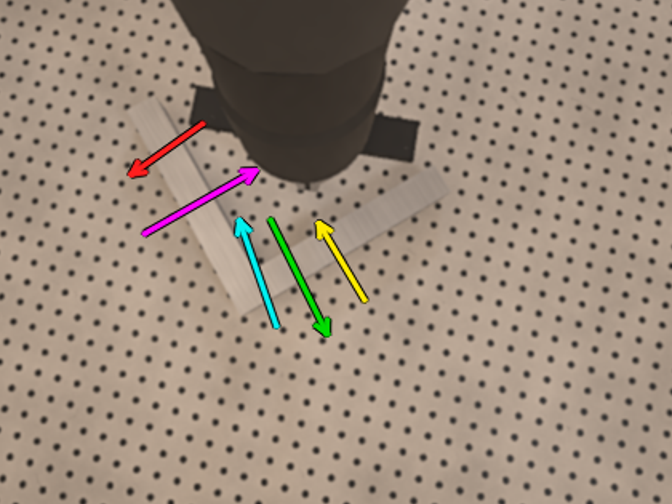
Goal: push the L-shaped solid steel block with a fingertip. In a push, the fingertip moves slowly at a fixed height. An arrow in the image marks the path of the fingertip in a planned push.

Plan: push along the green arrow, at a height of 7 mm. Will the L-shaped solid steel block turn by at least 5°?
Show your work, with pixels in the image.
The push goes from (270, 219) to (327, 333).
In the image, it goes mostly down.
The center of mass is at (270, 218).
The push's line passes through the center of mass.
Pushing down, through the center of mass, slides it with almost no turn.
Answer: No.
